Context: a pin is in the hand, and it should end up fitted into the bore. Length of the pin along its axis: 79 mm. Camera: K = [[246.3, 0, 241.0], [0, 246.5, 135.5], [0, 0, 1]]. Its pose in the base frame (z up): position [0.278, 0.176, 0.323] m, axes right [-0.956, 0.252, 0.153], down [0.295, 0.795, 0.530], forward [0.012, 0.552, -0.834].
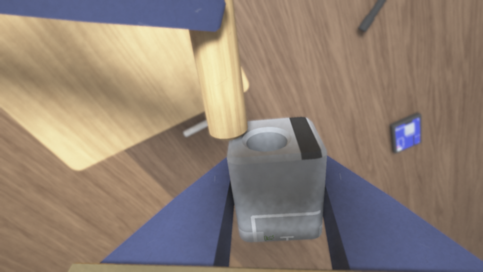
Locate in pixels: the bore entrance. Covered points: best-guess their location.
(266, 138)

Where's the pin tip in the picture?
(229, 133)

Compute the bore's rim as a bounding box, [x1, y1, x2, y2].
[246, 128, 287, 149]

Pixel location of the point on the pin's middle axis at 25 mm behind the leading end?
(217, 58)

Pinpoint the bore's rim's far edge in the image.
(264, 128)

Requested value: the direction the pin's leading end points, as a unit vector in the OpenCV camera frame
[0.11, 0.87, 0.48]

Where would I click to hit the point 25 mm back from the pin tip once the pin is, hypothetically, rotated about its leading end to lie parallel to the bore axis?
(217, 58)

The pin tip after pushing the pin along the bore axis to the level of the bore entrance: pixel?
(229, 136)

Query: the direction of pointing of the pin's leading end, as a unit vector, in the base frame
[0.15, 0.99, 0.08]

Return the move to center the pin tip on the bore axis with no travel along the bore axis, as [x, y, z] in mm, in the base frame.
[-11.5, 1.4, 5.6]

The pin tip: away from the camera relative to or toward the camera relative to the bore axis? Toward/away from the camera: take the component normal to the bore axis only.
away

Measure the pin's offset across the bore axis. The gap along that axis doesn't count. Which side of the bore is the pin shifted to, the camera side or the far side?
The far side, 4 mm.

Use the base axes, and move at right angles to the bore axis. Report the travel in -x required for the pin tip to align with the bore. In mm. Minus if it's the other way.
11

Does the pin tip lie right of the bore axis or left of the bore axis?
left

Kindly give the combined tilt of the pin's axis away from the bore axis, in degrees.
0.5 degrees
